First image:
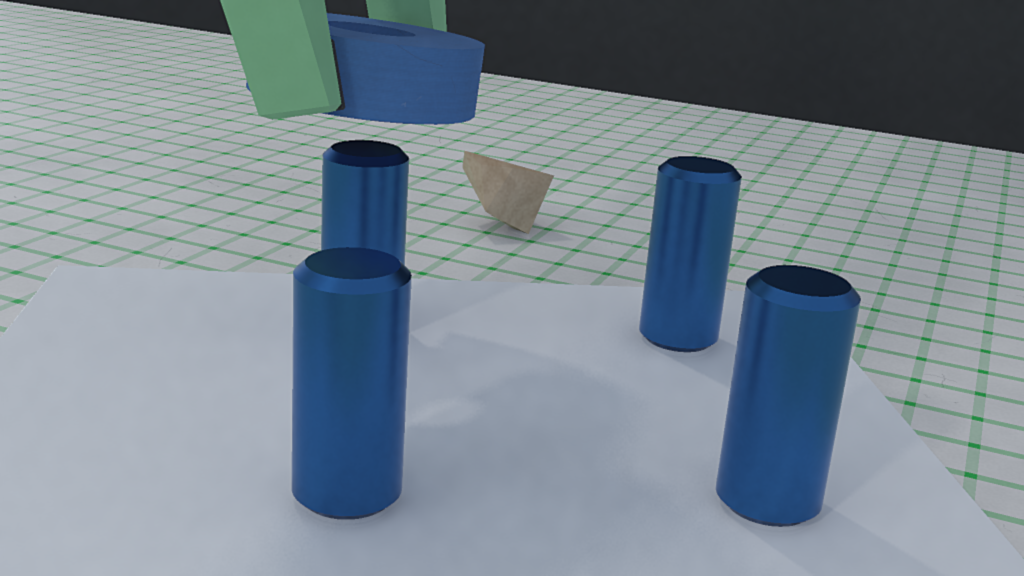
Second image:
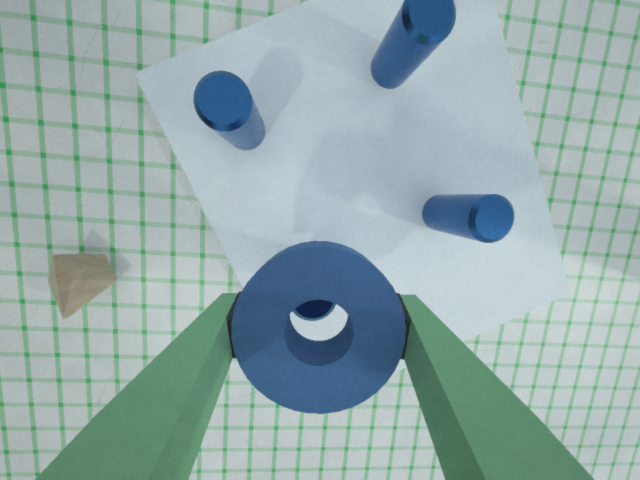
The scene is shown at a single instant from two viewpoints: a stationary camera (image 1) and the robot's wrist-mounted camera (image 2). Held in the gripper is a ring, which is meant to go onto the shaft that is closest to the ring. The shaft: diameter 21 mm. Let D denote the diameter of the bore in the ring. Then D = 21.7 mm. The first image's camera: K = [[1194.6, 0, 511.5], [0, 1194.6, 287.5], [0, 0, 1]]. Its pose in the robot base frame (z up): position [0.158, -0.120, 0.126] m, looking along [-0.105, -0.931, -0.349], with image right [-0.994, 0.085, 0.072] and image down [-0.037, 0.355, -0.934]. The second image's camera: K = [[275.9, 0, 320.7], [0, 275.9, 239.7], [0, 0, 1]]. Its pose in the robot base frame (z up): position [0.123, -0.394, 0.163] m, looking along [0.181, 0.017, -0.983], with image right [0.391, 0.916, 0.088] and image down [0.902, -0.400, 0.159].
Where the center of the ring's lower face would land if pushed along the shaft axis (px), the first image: [360, 148]
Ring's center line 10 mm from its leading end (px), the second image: [318, 324]
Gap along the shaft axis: 11.8 mm
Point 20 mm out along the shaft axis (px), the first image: [368, 65]

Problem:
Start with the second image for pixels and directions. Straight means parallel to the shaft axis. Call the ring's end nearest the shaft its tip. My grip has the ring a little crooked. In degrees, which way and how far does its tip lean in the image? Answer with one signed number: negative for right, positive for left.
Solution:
-4°

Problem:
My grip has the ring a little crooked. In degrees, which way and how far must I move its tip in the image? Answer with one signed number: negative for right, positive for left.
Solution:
4°

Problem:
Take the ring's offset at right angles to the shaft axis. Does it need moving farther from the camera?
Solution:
No.

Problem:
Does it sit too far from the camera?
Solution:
Yes.
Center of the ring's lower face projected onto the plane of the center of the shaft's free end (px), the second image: [316, 301]
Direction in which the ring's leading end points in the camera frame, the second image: [-0.01, -0.11, 0.99]
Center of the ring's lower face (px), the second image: [318, 313]
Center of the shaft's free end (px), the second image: [313, 299]
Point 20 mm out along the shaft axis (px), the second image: [316, 320]

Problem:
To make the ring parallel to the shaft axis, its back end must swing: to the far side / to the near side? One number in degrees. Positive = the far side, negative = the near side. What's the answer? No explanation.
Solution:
4
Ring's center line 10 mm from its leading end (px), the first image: [366, 58]
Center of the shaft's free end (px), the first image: [366, 148]
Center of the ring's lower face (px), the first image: [362, 100]

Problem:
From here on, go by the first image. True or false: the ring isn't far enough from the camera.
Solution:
True

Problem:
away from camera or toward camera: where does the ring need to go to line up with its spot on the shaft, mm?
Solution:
away from camera, 1.0 mm
